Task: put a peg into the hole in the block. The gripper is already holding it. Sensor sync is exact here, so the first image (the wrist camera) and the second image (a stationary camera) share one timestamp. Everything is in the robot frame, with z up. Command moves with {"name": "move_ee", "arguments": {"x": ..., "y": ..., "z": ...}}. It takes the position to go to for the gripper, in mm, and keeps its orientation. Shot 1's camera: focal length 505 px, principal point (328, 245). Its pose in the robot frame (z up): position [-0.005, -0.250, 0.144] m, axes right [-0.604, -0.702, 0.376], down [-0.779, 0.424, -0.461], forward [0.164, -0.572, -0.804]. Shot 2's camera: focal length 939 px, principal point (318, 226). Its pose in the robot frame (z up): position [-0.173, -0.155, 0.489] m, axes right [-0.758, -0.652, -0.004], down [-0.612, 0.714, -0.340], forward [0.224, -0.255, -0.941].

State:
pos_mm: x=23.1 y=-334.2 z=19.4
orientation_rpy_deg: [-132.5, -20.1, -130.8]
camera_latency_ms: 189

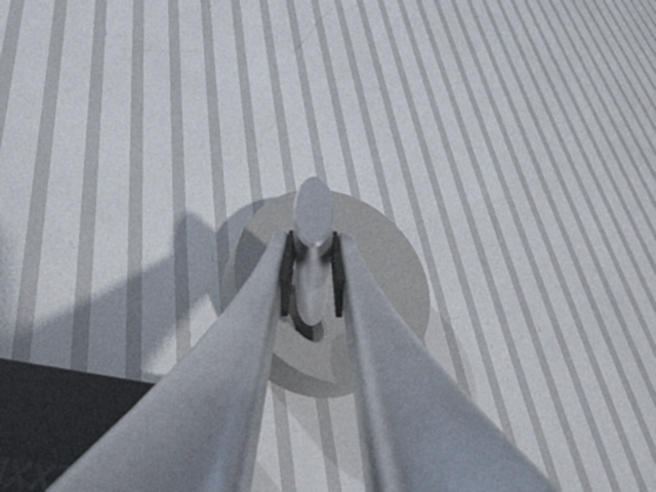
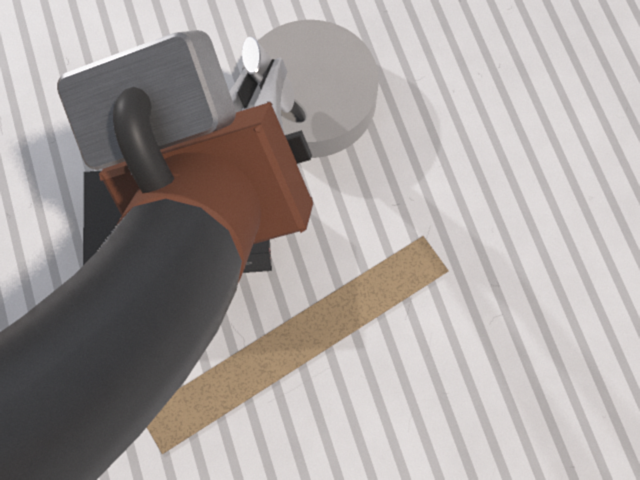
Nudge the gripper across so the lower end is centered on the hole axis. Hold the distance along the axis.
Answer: {"name": "move_ee", "arguments": {"x": 21.3, "y": -334.2, "z": 19.4}}
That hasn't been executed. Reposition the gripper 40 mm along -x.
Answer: {"name": "move_ee", "arguments": {"x": -16.9, "y": -334.2, "z": 19.4}}
